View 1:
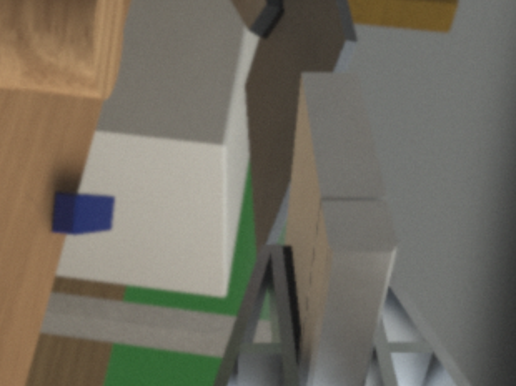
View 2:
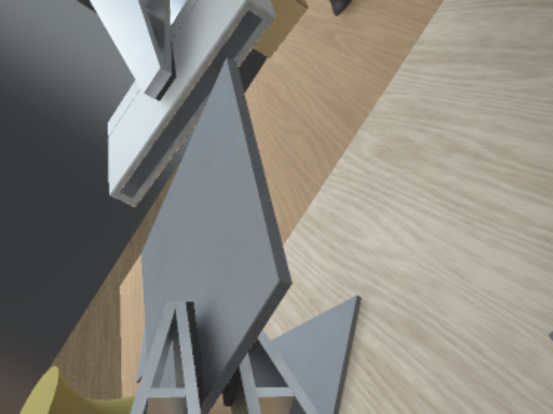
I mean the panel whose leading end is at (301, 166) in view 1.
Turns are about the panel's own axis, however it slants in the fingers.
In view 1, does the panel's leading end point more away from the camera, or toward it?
Toward

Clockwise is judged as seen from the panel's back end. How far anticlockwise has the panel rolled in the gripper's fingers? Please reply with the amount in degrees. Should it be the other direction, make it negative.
-17
